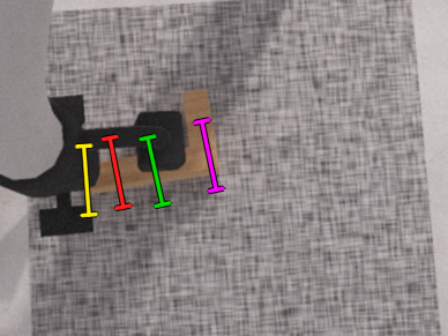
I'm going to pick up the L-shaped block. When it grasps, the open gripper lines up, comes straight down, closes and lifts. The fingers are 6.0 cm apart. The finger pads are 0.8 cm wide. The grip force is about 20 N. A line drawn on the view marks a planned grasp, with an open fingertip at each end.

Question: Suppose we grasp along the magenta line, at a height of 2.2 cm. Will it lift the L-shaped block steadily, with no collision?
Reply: No.
